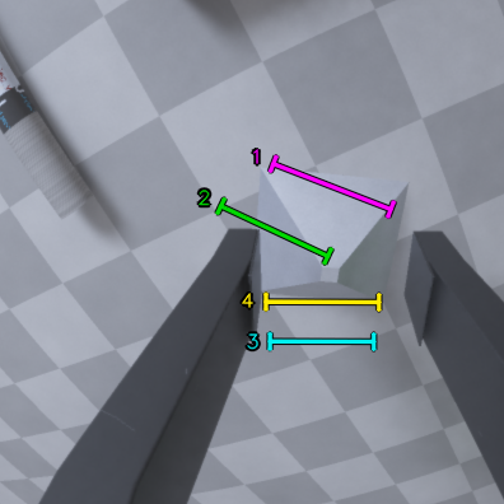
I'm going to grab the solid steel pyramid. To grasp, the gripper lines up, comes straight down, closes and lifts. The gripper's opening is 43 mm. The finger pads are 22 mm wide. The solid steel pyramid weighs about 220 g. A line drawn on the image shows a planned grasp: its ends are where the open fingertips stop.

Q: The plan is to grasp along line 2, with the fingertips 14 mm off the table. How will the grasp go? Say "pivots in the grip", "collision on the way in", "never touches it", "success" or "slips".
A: collision on the way in
